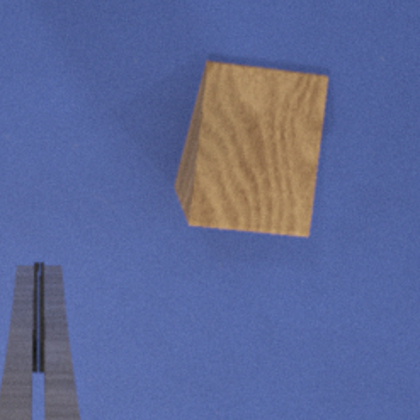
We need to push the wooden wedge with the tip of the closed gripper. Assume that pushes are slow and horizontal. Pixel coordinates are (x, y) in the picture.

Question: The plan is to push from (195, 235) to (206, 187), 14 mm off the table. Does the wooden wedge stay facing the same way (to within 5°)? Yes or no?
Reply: No
